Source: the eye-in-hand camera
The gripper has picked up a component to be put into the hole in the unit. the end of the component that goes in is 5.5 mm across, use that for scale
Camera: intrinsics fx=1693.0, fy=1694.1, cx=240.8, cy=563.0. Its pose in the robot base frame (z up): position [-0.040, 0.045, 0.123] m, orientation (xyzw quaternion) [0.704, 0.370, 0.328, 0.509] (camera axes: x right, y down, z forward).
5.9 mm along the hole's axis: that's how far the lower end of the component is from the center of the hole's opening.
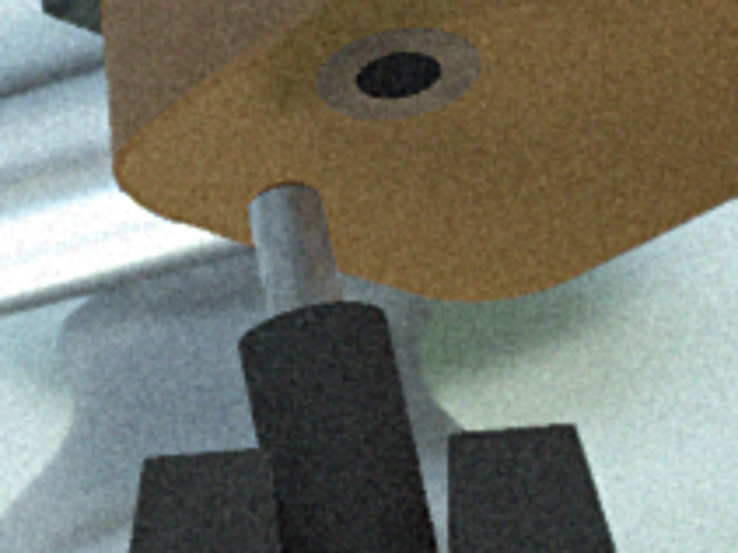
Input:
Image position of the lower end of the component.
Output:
[282, 193]

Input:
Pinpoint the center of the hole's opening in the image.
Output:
[398, 75]

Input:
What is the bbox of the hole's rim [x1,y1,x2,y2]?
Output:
[355, 51, 441, 98]

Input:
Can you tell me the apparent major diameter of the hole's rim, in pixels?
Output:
87 px

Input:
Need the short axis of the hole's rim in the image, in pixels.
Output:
46 px

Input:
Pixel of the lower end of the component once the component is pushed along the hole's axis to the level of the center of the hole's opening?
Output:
[275, 121]

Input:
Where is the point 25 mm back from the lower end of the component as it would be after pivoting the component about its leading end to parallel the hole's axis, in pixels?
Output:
[315, 518]

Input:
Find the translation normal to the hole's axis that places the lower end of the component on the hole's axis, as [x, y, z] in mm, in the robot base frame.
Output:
[0.2, 10.1, 0.0]

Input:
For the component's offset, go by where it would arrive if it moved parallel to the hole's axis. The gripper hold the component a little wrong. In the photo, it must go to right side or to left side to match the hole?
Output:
Right side

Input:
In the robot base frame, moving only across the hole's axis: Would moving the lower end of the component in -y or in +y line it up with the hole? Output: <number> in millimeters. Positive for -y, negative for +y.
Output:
-10.1

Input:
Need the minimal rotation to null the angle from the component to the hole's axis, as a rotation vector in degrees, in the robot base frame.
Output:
[4, -5, 0]

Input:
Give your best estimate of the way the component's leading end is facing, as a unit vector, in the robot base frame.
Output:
[-0.09, -0.07, -0.99]

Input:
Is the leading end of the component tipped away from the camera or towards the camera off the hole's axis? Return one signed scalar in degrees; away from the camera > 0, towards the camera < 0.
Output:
-3

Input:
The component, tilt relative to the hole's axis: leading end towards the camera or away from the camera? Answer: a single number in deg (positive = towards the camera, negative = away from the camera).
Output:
3

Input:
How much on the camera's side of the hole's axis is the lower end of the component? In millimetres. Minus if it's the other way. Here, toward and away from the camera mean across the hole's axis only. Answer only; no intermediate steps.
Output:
-4.0

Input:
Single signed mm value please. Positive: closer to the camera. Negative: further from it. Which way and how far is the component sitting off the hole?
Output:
-4.0
